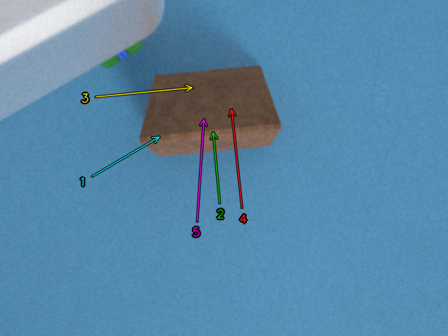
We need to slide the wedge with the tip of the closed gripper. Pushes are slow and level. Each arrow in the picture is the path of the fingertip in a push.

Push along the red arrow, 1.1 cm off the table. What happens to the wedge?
It slides, and turns counterclockwise by about 30° (seen from above).
